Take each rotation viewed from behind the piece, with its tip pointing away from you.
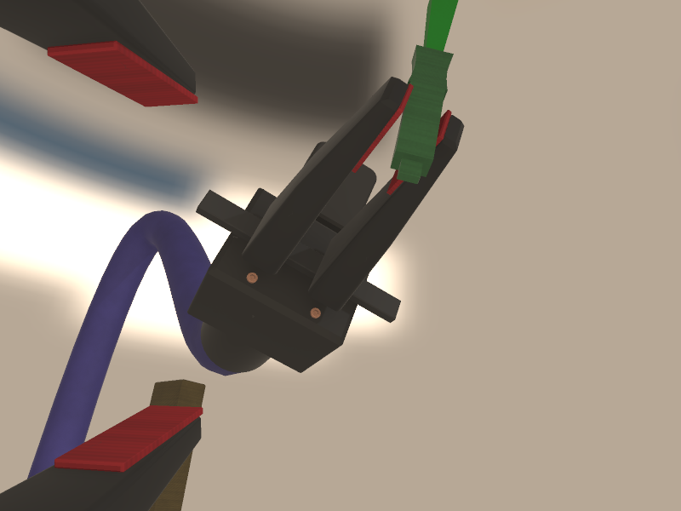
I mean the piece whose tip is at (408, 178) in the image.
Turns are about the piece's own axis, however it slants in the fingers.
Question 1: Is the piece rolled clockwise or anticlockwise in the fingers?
clockwise
